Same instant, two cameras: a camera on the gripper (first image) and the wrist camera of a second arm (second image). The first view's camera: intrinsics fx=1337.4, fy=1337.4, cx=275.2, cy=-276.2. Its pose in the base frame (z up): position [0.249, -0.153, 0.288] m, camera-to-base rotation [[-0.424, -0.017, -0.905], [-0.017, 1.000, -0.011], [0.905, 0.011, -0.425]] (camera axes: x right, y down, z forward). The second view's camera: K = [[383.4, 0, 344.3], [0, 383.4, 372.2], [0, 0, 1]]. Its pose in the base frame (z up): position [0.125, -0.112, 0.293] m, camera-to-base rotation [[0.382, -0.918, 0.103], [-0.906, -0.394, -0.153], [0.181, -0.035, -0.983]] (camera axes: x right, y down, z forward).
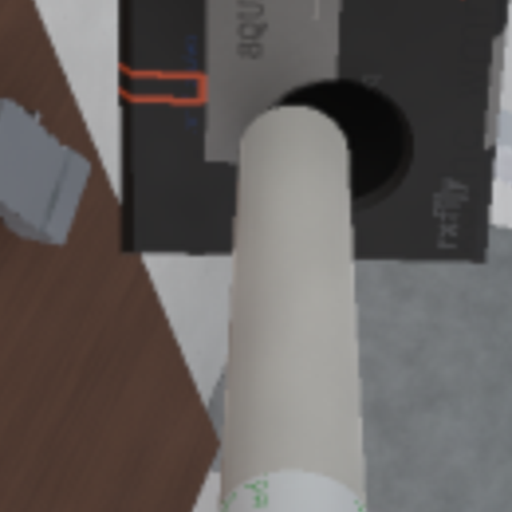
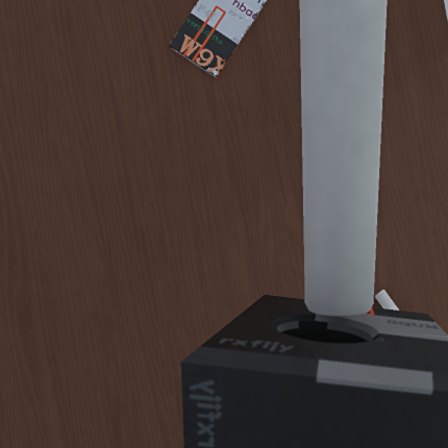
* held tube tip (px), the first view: [293, 144]
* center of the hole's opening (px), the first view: [334, 147]
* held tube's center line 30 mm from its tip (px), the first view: [292, 439]
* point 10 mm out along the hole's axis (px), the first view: [337, 219]
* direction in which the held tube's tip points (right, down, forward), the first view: [0.01, -0.40, 0.92]
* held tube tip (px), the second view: [339, 309]
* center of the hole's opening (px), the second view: [325, 327]
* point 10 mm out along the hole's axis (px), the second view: [333, 250]
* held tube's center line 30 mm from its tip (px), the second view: [342, 52]
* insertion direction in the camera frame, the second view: [-0.12, 0.93, 0.35]
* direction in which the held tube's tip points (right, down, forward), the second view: [-0.02, 0.94, 0.35]
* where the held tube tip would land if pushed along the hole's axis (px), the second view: [337, 322]
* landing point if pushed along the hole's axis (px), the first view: [293, 132]

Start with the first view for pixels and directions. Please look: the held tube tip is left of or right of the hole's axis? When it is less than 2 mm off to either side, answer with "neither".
left

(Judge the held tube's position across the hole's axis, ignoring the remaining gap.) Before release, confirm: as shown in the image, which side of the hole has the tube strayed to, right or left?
Left

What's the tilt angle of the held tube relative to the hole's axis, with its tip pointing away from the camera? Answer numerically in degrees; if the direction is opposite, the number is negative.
-6

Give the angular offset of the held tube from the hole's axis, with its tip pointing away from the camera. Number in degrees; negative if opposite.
-6

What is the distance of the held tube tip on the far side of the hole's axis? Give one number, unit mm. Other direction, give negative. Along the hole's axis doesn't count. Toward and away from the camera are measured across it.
-1.8

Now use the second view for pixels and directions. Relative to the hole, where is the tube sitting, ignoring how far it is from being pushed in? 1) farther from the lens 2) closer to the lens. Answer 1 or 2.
1
